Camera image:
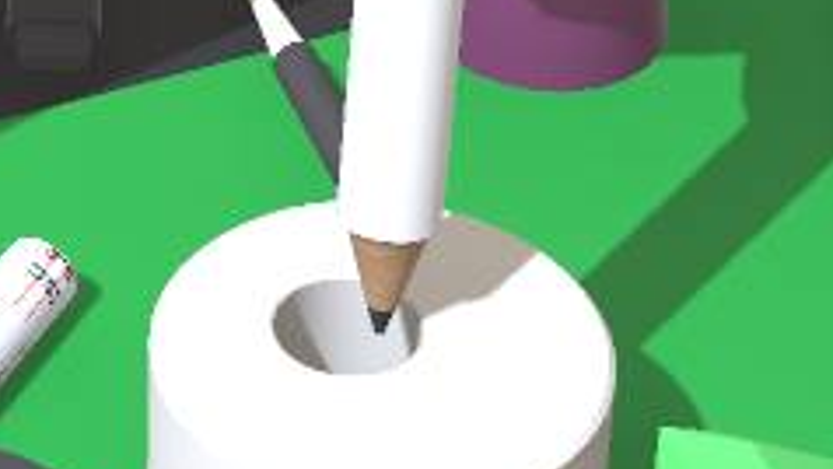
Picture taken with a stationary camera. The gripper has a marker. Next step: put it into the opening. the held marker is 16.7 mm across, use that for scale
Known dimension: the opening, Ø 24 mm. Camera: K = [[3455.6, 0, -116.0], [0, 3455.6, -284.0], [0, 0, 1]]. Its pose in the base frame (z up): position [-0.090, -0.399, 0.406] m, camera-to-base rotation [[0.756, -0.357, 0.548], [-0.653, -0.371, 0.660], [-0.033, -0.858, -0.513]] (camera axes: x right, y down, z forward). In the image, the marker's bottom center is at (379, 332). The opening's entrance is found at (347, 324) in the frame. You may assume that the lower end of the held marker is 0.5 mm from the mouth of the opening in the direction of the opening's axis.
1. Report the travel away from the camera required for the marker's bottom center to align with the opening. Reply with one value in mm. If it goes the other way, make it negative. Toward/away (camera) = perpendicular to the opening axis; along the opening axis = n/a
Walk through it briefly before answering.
Bottom at (379, 332), opening at (347, 324)
Gap along the axis ≈ 0.5 mm
Pushed straight in, it lands at (379, 334)
Its miss has a component of 7.8 px toward the camera
Scale that way ≈ 4.12 px/mm
Offset = 7.8 / 4.12 = 1.9 mm
So: +1.9
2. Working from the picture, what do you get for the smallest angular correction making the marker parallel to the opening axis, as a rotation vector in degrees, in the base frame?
[6, -10, 0]
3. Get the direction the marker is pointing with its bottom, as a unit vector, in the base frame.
[-0.18, -0.11, -0.98]
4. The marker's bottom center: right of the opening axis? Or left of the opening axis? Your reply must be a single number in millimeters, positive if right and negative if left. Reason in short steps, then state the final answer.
Bottom at (379, 332), opening at (347, 324)
Gap along the axis ≈ 0.5 mm
Pushed straight in, it lands at (379, 334)
Its miss has a component of 31.7 px right
Scale that way ≈ 6.29 px/mm
Offset = 31.7 / 6.29 = 5.0 mm
So: +5.0
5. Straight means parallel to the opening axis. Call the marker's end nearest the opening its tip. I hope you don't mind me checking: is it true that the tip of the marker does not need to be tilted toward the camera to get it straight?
Yes
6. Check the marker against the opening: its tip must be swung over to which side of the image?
Right
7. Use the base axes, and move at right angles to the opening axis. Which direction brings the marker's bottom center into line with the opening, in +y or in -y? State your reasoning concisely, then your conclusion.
Move right ≈ -5.0 mm, along [0.65, -0.76, 0.00]
Move away from the camera ≈ 1.9 mm, along [0.76, 0.65, 0.00]
y: -5.0 × -0.76 + 1.9 × 0.65 = 5.0 mm
So: +y
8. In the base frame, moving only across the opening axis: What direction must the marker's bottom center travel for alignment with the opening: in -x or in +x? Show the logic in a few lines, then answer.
Move right ≈ -5.0 mm, along [0.65, -0.76, 0.00]
Move away from the camera ≈ 1.9 mm, along [0.76, 0.65, 0.00]
x: -5.0 × 0.65 + 1.9 × 0.76 = -1.8 mm
So: -x
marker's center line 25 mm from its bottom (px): (391, 192)
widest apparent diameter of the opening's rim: 150 px
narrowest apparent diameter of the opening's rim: 98 px
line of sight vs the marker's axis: 61°
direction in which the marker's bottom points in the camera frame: [-0.03, 0.94, 0.33]
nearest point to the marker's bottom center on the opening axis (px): (348, 321)
